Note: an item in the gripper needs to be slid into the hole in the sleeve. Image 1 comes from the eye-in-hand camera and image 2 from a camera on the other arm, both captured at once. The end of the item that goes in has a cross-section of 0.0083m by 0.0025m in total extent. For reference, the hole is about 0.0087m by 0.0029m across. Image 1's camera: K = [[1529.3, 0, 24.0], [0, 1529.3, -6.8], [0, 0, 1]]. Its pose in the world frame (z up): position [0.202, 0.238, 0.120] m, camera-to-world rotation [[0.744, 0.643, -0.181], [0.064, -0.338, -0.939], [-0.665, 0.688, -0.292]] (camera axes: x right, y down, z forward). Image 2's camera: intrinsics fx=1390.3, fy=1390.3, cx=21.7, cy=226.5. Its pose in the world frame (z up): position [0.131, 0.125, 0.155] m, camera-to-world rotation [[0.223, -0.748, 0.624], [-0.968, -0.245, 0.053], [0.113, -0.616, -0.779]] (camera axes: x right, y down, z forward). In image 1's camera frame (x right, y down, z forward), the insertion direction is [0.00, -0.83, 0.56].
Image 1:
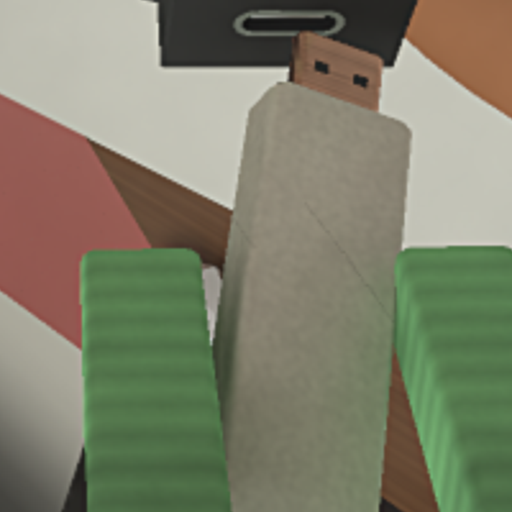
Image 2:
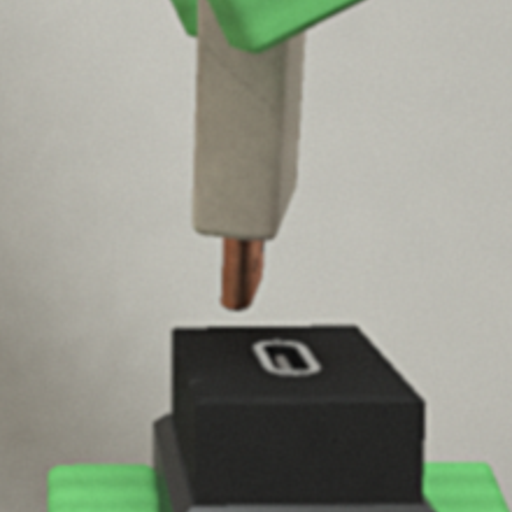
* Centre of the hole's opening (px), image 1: [289, 23]
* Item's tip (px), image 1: [338, 48]
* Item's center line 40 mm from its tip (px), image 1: [282, 502]
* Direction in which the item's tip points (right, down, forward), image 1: [0.21, -0.81, 0.54]
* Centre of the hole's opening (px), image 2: [285, 357]
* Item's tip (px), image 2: [242, 291]
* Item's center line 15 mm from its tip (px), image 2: [250, 114]
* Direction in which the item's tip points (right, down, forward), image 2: [0.02, 0.93, 0.37]
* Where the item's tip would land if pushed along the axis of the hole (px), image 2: [241, 347]
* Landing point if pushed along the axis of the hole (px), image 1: [332, 4]

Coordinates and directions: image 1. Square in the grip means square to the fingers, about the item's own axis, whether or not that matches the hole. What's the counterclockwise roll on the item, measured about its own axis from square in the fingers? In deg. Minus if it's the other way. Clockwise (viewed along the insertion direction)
-18

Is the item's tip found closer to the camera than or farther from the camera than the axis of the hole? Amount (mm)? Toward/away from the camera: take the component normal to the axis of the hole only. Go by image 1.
Closer, 2.2 mm

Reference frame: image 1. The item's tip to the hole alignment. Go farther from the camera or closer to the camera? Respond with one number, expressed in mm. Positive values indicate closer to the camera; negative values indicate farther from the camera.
-2.2

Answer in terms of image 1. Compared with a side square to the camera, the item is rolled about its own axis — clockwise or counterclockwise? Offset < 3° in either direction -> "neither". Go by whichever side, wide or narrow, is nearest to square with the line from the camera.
Clockwise

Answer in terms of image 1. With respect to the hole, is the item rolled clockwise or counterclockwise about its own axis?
Clockwise

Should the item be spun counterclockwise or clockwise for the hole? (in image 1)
Counterclockwise

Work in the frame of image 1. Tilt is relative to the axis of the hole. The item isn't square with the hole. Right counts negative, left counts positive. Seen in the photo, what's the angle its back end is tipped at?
12°

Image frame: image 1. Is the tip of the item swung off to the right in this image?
Yes.

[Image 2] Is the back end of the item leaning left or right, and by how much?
Right, 2°

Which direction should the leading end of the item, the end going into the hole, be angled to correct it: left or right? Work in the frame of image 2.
right
